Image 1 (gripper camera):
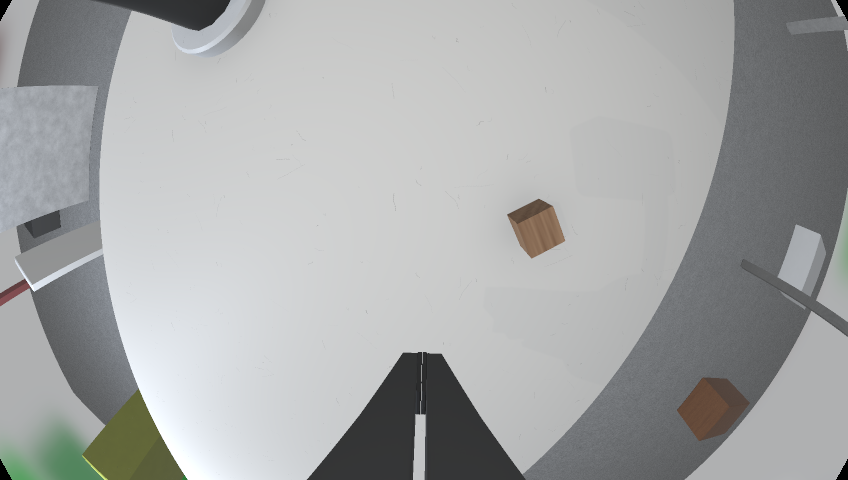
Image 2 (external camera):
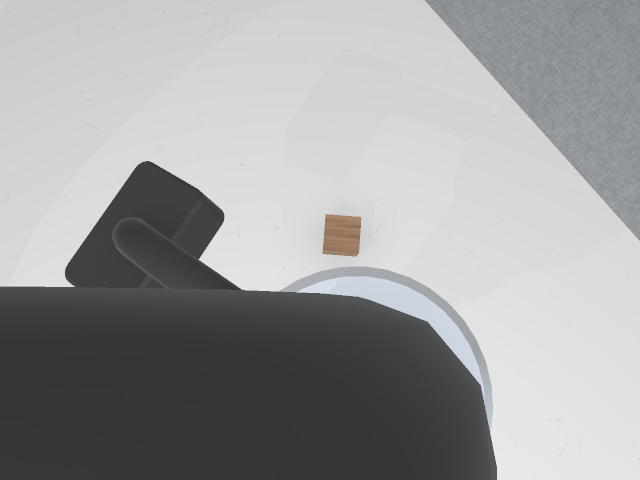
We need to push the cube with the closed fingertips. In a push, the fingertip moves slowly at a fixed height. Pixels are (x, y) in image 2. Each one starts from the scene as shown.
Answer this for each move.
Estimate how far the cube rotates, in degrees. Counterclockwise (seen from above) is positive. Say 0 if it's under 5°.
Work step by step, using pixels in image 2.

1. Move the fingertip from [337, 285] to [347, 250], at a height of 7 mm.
Center of mass: [341, 235]
Looking along the push, its line passes 8 mm right of the center of mass.
Pushing on the right turns it counterclockwise.
Answer: 27

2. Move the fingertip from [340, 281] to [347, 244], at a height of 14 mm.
Center of mass: [341, 235]
Looking along the push, its line passes 5 mm right of the center of mass.
Pushing on the right turns it counterclockwise.
Answer: 22

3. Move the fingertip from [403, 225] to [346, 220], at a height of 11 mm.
Center of mass: [341, 235]
Looking along the push, its line passes 12 mm right of the center of mass.
Pushing on the right turns it counterclockwise.
Answer: 47

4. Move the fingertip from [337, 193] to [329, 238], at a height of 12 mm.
Center of mass: [341, 235]
Looking along the push, its line passes 8 mm right of the center of mass.
Pushing on the right turns it counterclockwise.
Answer: 61
